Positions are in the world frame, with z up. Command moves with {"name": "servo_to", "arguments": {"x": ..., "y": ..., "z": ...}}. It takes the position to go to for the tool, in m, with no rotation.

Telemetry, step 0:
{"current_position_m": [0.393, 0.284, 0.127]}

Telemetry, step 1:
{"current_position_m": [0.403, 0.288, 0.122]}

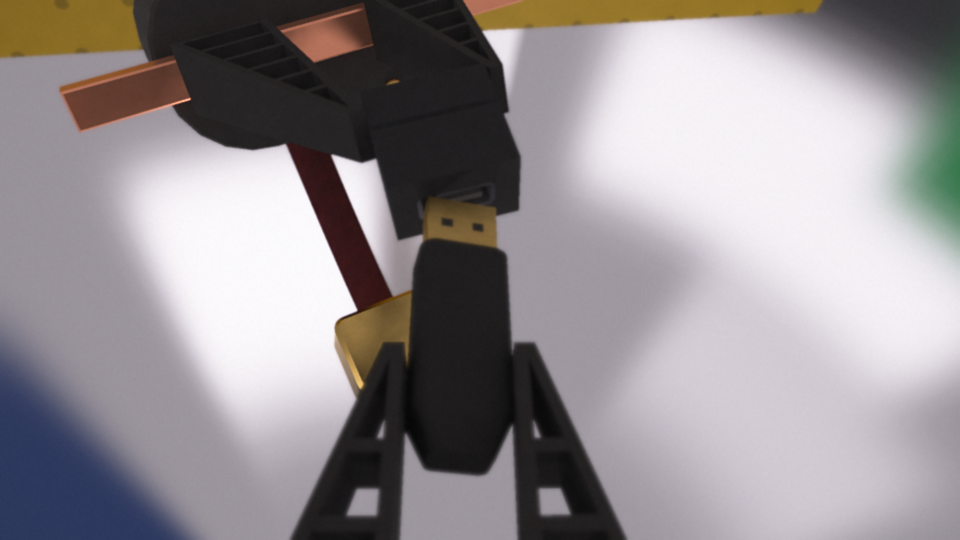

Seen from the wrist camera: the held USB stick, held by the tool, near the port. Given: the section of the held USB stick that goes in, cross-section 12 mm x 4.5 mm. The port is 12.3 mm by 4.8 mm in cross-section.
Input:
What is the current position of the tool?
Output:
[0.403, 0.288, 0.122]
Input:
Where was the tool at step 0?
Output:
[0.393, 0.284, 0.127]
